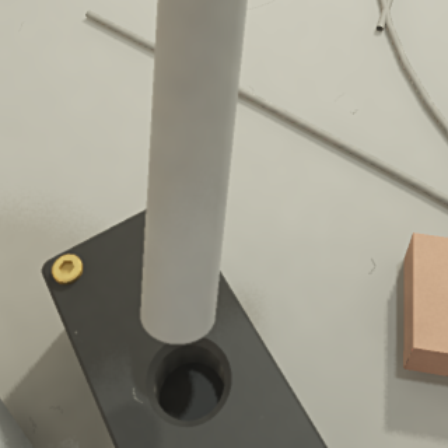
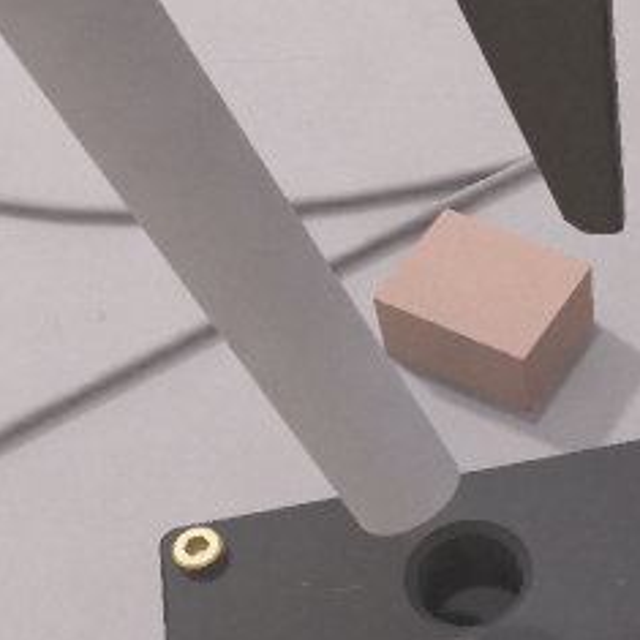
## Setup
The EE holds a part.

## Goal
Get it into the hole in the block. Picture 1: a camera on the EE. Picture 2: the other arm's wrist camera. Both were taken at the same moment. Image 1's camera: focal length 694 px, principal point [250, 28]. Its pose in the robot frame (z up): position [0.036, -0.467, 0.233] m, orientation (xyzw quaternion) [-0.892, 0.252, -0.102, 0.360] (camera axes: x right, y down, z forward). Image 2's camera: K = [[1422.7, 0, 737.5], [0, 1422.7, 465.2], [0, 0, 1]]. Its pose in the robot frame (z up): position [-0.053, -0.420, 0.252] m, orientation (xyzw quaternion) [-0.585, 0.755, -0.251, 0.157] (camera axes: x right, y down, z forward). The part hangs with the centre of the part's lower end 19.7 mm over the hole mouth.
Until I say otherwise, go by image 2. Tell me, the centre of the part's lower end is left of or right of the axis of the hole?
Left
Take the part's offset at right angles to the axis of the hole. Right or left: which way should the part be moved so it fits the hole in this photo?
right
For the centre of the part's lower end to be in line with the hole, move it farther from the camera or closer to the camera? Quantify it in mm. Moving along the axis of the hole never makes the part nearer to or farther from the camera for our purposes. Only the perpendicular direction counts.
Closer, 2.1 mm
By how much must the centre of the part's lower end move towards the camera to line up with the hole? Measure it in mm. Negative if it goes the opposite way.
2.1
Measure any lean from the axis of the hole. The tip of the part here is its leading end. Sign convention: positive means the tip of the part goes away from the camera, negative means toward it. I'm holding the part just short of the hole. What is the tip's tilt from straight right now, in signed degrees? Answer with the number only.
-19
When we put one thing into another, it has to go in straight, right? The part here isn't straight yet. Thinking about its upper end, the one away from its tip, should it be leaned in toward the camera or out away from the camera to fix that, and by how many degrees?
In toward the camera, 19 degrees.
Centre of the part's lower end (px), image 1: [178, 314]
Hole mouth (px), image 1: [188, 379]
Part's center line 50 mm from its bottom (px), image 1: [196, 83]
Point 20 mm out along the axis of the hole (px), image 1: [182, 344]
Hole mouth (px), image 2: [468, 574]
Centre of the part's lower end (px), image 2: [408, 493]
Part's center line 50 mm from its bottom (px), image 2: [186, 169]
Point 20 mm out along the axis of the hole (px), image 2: [453, 495]
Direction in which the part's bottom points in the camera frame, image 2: [0.32, 0.69, 0.65]
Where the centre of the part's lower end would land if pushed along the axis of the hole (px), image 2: [427, 570]
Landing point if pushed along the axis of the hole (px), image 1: [184, 351]
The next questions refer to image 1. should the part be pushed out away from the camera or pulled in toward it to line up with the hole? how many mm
pulled in toward the camera, 5.8 mm
